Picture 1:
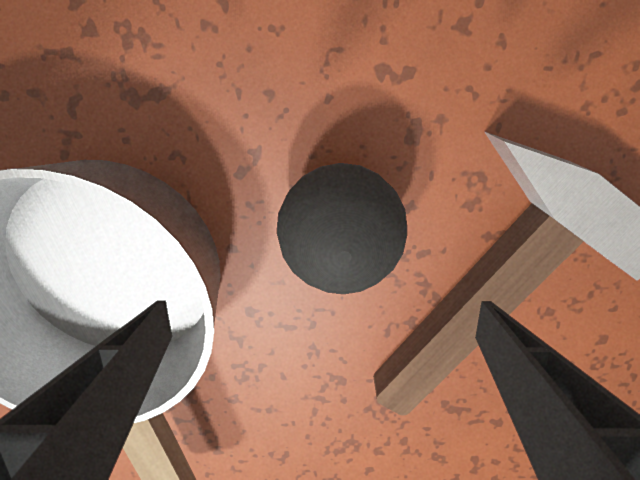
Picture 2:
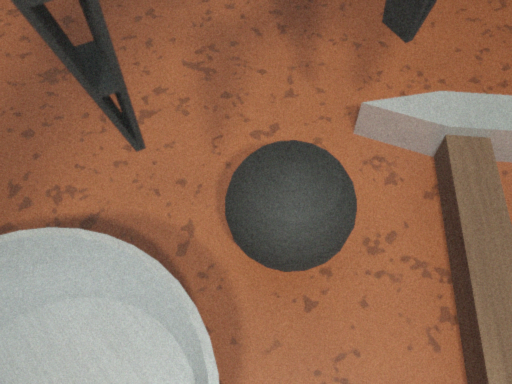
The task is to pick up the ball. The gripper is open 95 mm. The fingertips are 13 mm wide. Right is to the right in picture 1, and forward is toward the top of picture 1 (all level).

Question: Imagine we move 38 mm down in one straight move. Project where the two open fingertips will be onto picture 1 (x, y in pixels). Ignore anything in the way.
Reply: [201, 263] and [446, 263]

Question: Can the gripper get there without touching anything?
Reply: Yes.

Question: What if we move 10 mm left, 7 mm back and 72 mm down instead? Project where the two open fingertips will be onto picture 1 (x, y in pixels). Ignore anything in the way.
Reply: [200, 243] and [403, 244]
